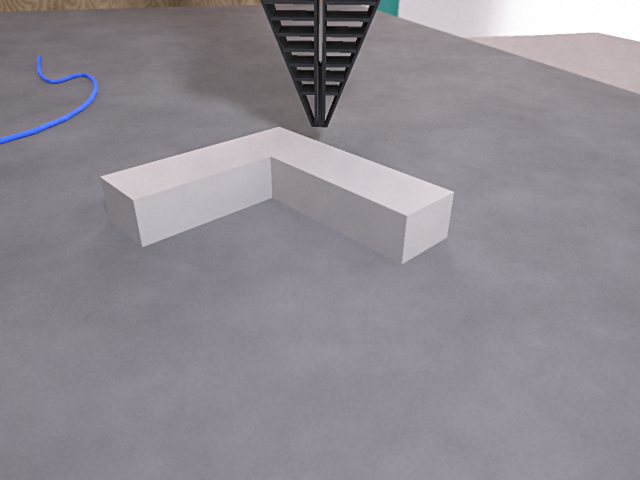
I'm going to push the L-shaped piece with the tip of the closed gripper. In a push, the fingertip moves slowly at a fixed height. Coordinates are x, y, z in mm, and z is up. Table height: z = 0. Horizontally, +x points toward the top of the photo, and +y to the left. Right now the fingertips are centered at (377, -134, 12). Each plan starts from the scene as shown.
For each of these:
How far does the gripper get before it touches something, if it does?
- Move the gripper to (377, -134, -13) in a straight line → About 13 mm
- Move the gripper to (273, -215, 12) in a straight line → All the way
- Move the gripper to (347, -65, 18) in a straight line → All the way
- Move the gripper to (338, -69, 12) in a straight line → All the way
